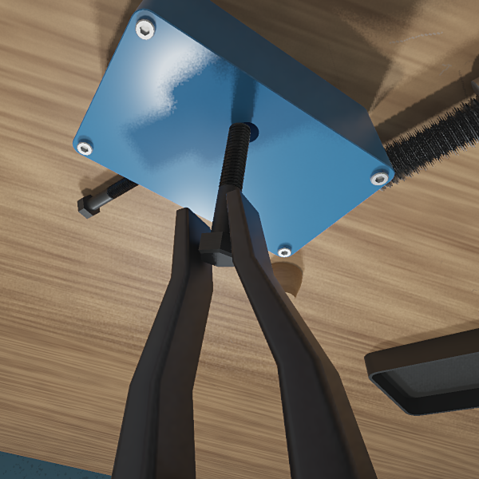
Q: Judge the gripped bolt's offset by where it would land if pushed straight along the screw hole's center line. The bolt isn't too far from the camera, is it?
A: No, it isn't.

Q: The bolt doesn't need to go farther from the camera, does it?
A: Yes, it does.

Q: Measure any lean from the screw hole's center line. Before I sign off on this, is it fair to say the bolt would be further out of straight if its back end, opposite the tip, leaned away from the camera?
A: Yes

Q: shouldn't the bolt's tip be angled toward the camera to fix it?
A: no

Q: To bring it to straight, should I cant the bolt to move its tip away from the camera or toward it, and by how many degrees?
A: Tip away from the camera, 18.7°

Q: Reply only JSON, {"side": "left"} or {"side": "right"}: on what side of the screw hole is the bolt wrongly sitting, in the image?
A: {"side": "left"}

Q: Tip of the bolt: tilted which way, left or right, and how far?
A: 6.1° to the right
